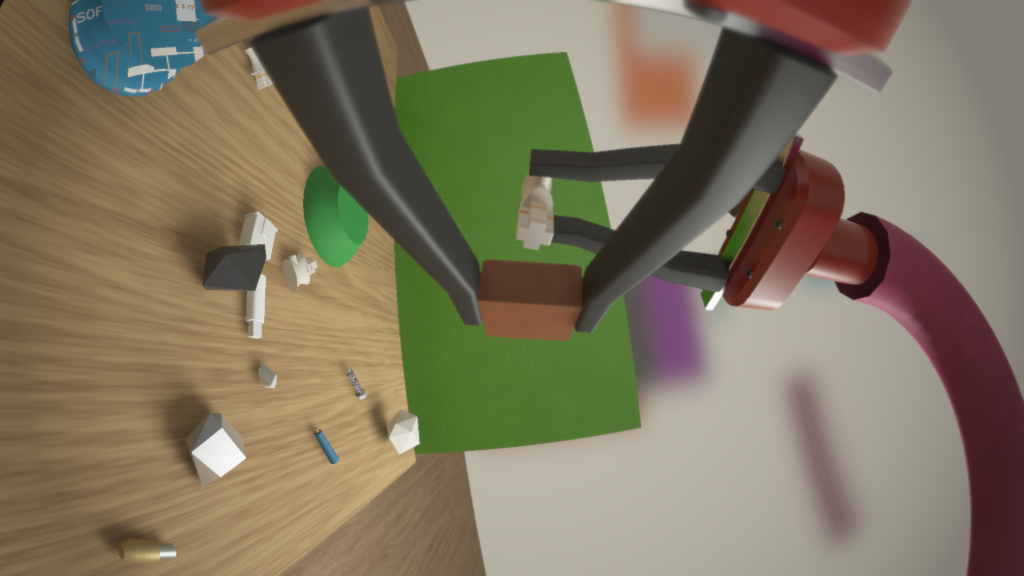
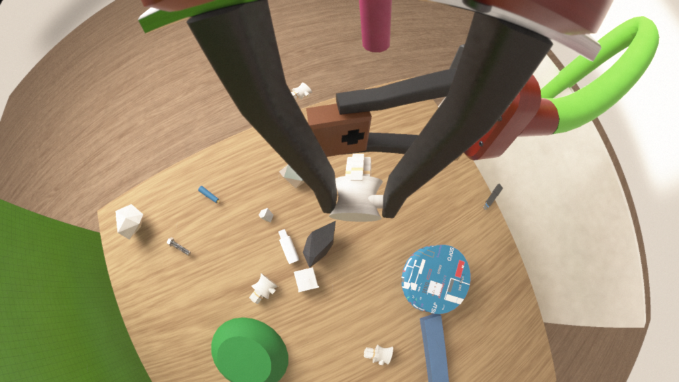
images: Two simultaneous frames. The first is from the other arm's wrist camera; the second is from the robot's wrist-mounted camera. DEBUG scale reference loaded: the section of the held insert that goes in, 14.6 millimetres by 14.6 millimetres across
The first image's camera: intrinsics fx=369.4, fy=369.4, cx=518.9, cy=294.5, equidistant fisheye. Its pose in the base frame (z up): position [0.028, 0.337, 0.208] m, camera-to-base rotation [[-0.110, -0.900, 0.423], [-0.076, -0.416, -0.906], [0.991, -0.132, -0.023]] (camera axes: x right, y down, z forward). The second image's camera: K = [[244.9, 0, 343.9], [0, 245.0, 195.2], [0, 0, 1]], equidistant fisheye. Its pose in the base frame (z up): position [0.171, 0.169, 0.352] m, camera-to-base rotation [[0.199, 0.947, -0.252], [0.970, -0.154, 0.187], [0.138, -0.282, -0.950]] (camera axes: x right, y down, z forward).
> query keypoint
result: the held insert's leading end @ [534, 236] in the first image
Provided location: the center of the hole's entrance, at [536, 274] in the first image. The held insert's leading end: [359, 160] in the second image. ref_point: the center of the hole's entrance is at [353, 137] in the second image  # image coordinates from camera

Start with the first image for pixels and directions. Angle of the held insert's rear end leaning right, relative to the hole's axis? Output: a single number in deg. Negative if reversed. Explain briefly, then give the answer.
Leading end at [534, 236]
30 mm back along its center line: [536, 197]
If it were straight, that would be at [537, 182]
The difference has a component of 0.7 px left
At about 2.14 px/mm, that's 0.7 / 2.14 = 0.3 mm
Its rear end leans asin(0.3 / 30) = 1° that way, so its leading end points right
Answer: -1
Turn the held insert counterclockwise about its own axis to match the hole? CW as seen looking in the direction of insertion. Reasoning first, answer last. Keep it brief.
Across its leading end, its midline runs from [517, 233] to [550, 239]
Matched to the hole, that would run from [517, 235] to [551, 237]
So it's rolled about 11° counterclockwise
Answer: No
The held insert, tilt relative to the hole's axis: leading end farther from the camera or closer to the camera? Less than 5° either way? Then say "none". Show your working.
Leading end at [534, 236]
30 mm back along its center line: [536, 197]
If it were straight, that would be at [537, 182]
The difference has a component of 12.9 px farther from the camera
At about 1.38 px/mm, that's 12.9 / 1.38 = 9.3 mm
Its rear end leans asin(9.3 / 30) = 18° that way, so its leading end points closer to the camera
Answer: Closer
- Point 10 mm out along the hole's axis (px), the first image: [537, 252]
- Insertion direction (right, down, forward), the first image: [-0.07, 0.91, -0.41]
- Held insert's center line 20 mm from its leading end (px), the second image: [357, 188]
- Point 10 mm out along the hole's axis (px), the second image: [356, 149]
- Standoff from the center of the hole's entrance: 17.7 mm
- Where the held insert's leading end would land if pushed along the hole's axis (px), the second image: [352, 138]
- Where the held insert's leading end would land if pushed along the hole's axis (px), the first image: [532, 274]
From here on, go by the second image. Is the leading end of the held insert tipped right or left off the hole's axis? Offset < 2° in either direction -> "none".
Right
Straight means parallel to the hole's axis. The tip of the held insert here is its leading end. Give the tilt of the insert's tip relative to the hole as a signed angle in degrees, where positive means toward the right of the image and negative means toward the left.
+18°
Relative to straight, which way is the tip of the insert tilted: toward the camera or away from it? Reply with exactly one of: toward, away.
away
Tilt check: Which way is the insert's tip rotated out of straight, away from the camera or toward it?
The tip is rotated 4° away from the camera.
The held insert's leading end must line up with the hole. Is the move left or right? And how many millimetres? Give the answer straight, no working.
0.3 mm right
